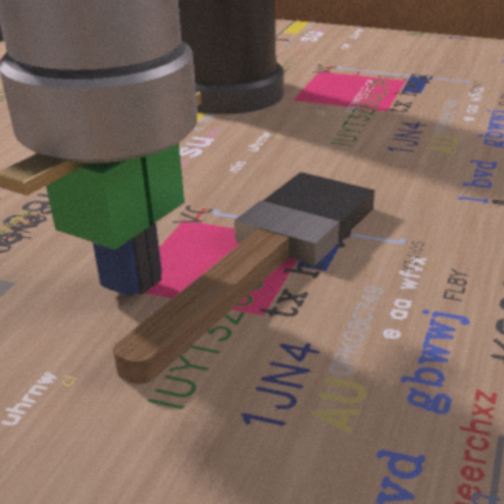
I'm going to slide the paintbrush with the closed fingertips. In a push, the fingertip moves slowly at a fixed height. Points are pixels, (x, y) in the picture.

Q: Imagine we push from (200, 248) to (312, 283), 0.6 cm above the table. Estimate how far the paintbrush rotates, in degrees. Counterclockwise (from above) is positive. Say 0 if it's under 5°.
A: 37
